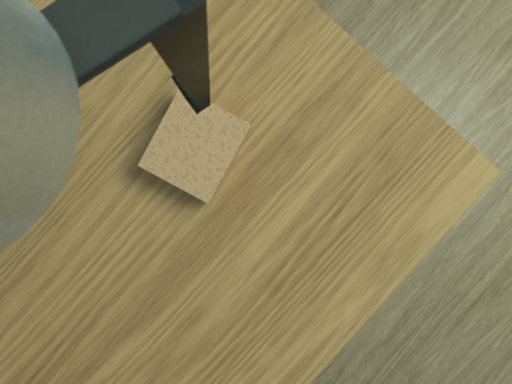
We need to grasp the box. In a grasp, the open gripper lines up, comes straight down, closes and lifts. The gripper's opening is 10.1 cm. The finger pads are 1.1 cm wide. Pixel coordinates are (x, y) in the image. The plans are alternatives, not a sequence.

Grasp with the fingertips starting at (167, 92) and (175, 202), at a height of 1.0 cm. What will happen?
It slips out as the fingers close.

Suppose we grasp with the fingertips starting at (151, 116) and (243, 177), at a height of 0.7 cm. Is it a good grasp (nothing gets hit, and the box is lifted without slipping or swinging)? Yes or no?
Yes

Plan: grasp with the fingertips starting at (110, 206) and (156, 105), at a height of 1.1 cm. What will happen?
The fingers miss it, and close on air.

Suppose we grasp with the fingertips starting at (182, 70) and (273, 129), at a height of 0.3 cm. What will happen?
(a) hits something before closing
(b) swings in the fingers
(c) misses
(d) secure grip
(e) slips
c

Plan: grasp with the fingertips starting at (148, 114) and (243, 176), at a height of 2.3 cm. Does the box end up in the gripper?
Yes.

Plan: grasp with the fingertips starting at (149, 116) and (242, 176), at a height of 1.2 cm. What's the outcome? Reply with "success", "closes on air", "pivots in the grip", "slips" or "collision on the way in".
success
